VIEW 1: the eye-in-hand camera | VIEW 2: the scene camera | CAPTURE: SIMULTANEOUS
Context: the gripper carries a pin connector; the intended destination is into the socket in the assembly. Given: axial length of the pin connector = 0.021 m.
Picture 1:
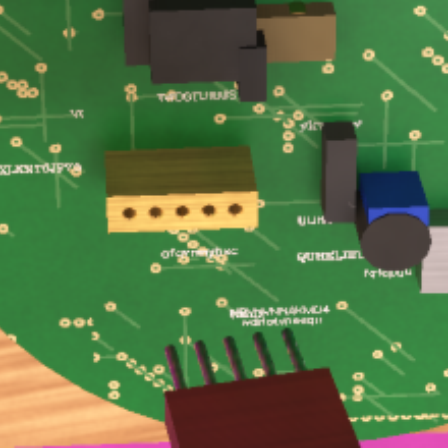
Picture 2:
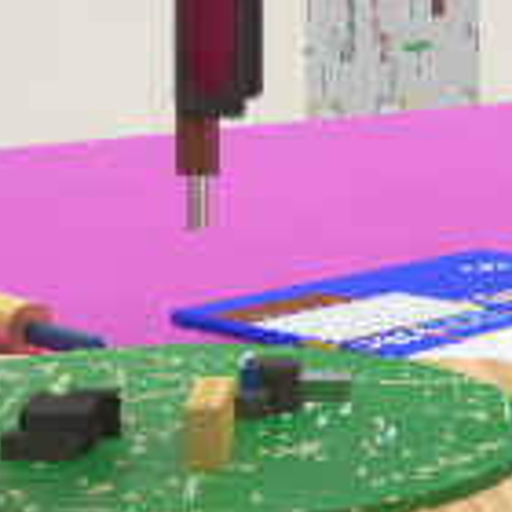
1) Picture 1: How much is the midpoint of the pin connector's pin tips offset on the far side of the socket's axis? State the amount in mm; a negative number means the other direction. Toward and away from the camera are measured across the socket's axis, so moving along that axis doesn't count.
-1

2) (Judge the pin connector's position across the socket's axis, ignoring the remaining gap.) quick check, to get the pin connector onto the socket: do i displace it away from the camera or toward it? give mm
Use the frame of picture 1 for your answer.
away from the camera, 1 mm

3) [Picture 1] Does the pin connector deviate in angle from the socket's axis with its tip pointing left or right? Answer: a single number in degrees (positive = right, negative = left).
-8.3

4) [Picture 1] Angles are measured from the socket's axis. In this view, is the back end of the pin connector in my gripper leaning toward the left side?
No

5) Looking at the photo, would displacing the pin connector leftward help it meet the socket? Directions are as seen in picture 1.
Yes

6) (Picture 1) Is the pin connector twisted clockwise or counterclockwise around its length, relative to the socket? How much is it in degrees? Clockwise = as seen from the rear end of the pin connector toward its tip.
0.0°
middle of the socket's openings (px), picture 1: [182, 212]
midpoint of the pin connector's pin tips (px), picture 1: [228, 340]
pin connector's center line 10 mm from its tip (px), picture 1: [258, 430]
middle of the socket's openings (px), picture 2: [208, 391]
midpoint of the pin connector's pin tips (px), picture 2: [198, 228]
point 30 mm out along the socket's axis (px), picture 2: [205, 127]
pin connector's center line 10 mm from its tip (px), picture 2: [198, 140]
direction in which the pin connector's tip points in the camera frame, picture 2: [0.00, 1.00, -0.04]
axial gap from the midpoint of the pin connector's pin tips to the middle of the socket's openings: 18 mm
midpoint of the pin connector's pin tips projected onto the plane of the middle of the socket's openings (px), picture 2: [200, 386]
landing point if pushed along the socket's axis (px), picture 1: [210, 200]

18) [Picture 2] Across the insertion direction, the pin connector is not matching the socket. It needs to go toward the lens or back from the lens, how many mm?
Toward the lens, 3 mm.
